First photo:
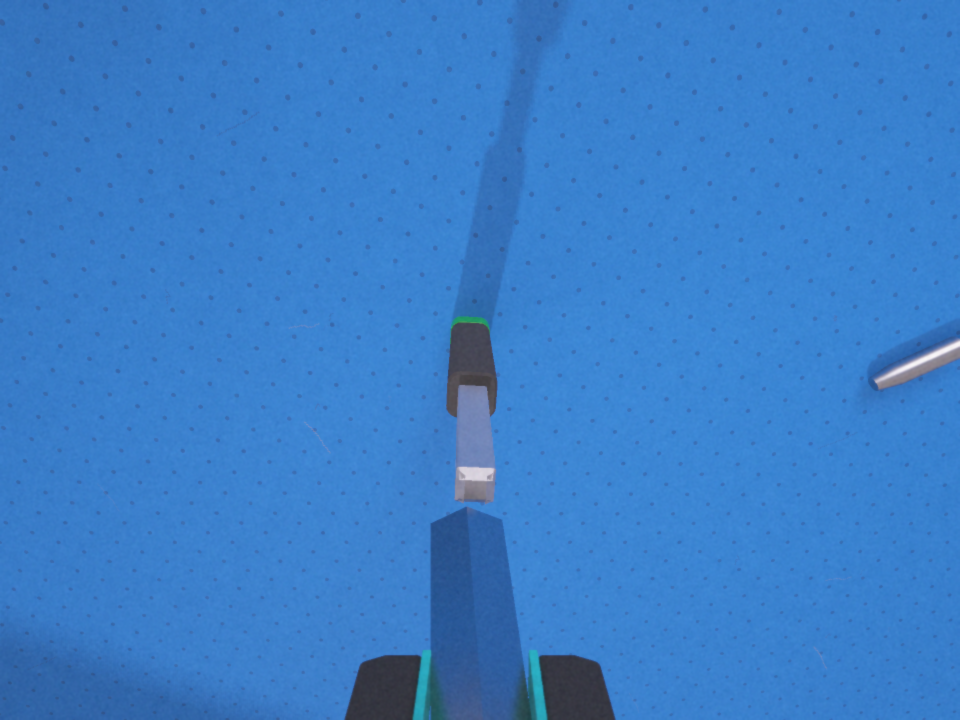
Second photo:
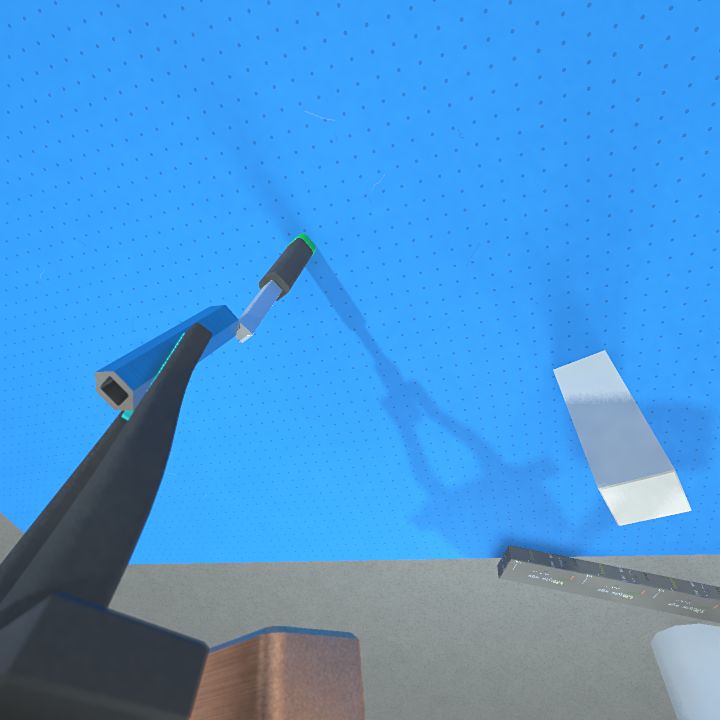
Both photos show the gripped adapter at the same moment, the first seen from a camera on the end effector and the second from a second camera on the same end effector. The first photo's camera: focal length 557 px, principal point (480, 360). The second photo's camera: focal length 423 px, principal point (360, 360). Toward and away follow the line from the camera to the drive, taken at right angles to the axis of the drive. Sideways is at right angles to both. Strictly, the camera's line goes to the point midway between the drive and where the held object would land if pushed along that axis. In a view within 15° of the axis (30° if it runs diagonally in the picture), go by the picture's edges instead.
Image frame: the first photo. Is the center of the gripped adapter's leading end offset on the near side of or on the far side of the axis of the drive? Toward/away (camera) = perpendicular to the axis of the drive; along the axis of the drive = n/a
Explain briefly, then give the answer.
The first photo: leading end at (466, 534), drive at (475, 489)
The second photo: leading end at (223, 320), drive at (239, 335)
Let g be the gap along the axis, d the offset away from the first photo's camera, and s the offset to the right in the first photo
s ≈ -1.6 mm
In the first photo it looks 6.9 mm out along the axis: 0.53 g + 0.85 d + 0.01 s = 6.9
In the second photo it looks -1.1 mm out along the axis: 0.64 g - 0.11 d + 0.76 s = -1.1
Solving: g = 1.4 mm, d = 7.2 mm
=> Far side

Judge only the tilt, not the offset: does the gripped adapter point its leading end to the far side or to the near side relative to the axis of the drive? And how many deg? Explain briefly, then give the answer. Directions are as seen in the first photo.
Leading end at (466, 534)
20 mm back along its center line: (475, 653)
If it were straight, that would be at (467, 631)
The difference has a component of 24.4 px to the far side
At about 6.13 px/mm, that's 24.4 / 6.13 = 4.0 mm
Its back end leans asin(4.0 / 20) = 12° that way, so its leading end points to the near side
=> Near side, 12 deg

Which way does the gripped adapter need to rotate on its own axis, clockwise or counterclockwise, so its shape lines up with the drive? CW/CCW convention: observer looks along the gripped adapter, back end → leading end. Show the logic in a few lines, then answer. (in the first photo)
Across its leading end, its midline runs from (431, 536) to (501, 532)
Matched to the drive, that would run from (431, 534) to (501, 534)
So it's rolled about 3° counterclockwise
=> Clockwise

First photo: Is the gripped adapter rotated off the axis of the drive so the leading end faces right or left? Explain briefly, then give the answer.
Leading end at (466, 534)
20 mm back along its center line: (475, 653)
If it were straight, that would be at (467, 631)
The difference has a component of 7.1 px right
At about 7.8 px/mm, that's 7.1 / 7.8 = 0.9 mm
Its back end leans asin(0.9 / 20) = 3° that way, so its leading end points left
=> Left

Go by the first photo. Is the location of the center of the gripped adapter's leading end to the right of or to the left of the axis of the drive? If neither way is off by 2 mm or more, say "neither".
neither
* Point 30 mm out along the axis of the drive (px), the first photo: (480, 639)
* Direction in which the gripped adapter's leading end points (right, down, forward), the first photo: [-0.08, -0.50, 0.86]
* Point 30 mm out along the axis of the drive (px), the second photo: (201, 387)
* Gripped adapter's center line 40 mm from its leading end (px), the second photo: (136, 377)
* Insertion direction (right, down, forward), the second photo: [0.15, -0.57, 0.81]
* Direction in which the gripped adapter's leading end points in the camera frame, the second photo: [0.31, -0.45, 0.83]
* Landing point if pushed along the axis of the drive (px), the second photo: (225, 318)
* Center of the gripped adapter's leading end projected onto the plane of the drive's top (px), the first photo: (466, 529)
